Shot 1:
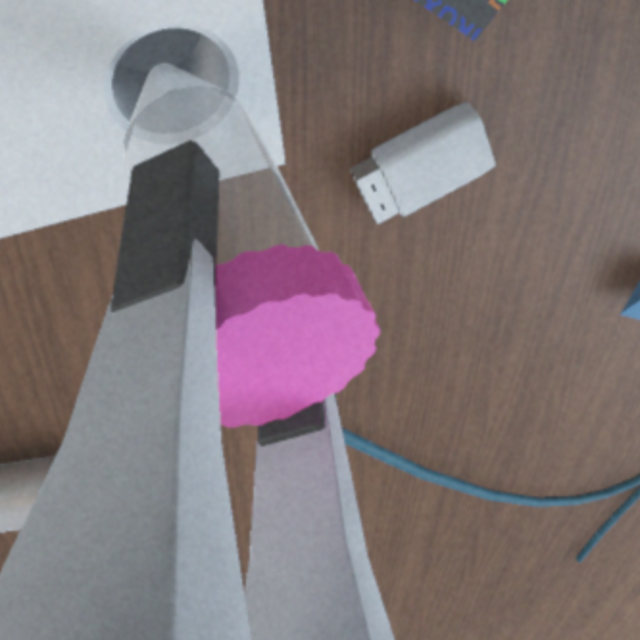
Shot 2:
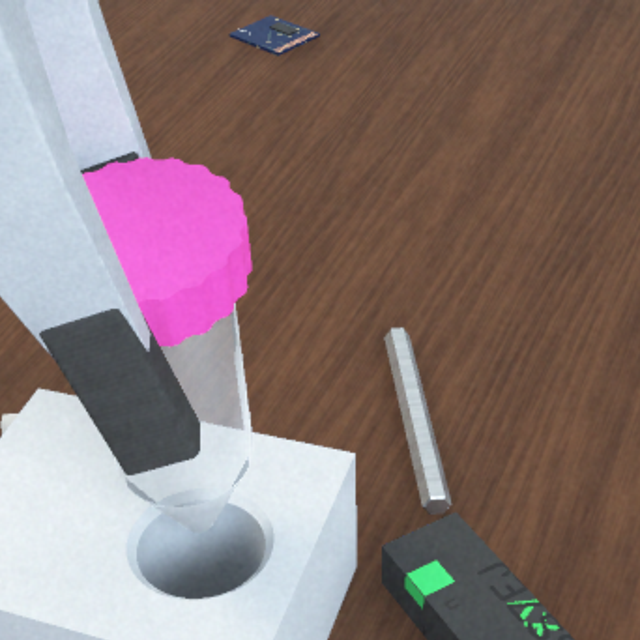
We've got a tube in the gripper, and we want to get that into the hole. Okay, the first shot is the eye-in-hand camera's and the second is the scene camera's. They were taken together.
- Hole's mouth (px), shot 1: (172, 86)
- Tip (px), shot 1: (162, 76)
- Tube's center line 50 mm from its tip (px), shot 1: (219, 218)
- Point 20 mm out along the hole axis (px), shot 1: (186, 126)
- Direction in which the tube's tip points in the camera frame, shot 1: [-0.29, -0.71, 0.64]
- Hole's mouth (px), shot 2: (199, 541)
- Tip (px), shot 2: (199, 519)
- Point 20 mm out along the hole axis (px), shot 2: (189, 478)
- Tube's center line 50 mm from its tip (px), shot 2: (167, 372)
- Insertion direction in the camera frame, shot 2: [0.09, 0.72, 0.69]
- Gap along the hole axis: 2.1 mm
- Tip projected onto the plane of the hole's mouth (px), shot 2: (200, 525)
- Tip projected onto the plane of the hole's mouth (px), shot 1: (161, 72)
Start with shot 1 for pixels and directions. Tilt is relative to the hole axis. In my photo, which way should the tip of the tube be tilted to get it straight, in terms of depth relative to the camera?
Away from the camera
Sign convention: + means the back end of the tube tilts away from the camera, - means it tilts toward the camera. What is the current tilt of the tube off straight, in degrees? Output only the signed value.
+8
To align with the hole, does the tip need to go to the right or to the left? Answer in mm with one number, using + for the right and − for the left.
1.5
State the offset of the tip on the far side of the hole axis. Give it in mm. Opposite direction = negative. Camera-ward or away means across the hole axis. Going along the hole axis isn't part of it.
-4.6
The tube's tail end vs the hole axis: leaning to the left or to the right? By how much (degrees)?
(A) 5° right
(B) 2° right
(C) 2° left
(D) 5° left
B
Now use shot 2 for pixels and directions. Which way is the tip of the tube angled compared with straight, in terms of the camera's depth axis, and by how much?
Away from the camera, 8°
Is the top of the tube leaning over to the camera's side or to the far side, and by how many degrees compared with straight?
To the camera's side, 8 degrees.
